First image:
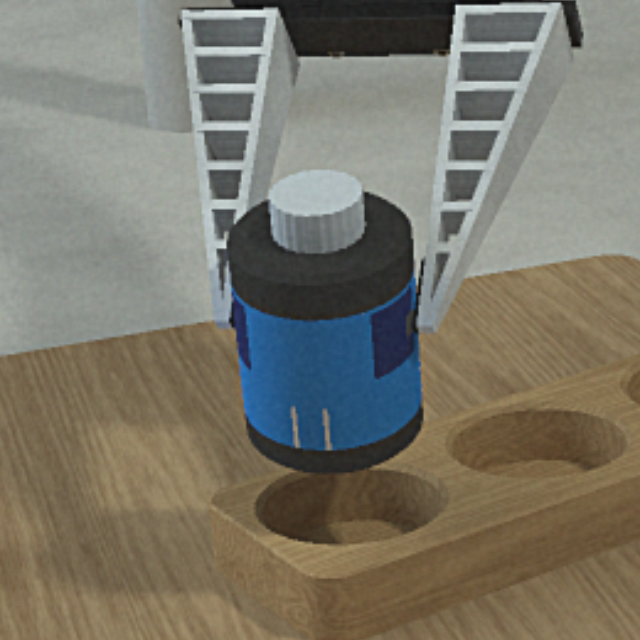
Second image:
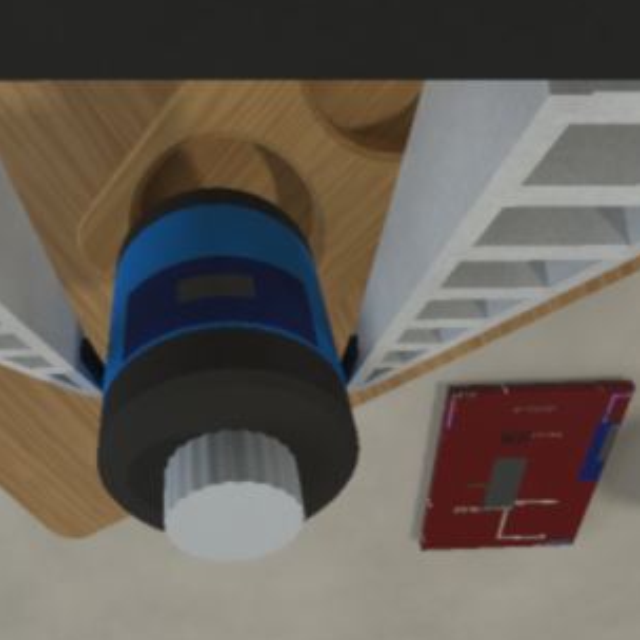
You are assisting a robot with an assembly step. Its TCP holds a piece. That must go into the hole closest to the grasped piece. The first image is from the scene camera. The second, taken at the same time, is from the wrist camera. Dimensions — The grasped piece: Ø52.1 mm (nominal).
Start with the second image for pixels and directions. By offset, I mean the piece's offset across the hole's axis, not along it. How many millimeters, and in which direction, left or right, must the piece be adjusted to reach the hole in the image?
2.4 mm, right
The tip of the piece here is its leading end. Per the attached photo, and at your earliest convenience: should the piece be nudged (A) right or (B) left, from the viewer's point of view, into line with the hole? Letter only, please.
A
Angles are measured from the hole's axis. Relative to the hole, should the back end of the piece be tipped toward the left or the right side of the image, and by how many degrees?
Toward the left side, 4.6 degrees
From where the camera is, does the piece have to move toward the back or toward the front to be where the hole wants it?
front
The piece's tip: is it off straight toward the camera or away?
Toward, by 10.8°.
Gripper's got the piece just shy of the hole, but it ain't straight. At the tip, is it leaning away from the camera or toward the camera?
Toward
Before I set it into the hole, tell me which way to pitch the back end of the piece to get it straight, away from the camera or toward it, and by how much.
Toward the camera by 10.8°
